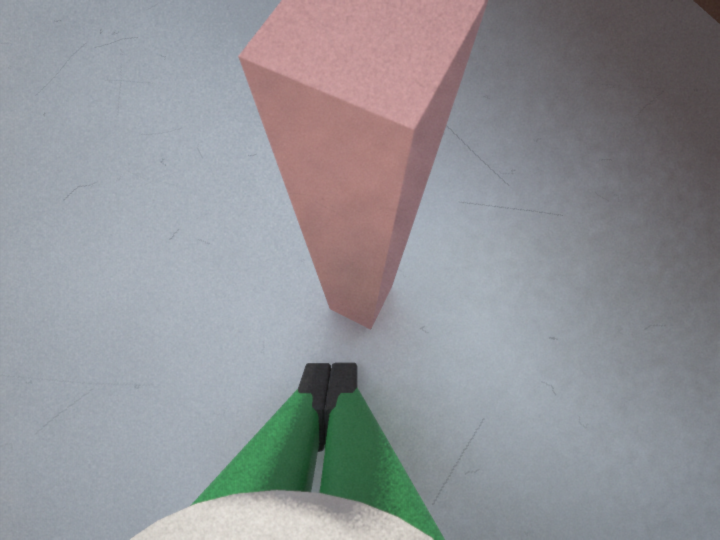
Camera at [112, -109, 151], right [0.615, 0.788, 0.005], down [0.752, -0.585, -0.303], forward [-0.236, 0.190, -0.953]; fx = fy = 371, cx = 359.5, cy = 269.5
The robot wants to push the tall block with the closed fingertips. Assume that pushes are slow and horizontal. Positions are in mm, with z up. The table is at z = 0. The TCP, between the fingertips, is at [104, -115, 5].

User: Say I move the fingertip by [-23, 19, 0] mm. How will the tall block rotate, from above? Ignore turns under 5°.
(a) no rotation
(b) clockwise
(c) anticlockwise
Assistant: b
